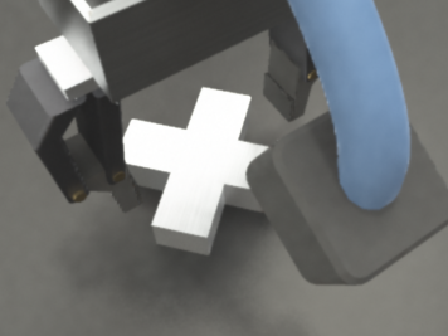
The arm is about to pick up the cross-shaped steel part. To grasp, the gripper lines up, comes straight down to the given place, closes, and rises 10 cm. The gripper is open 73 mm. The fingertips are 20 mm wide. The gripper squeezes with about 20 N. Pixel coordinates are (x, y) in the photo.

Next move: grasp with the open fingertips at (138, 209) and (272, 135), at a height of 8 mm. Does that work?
Yes
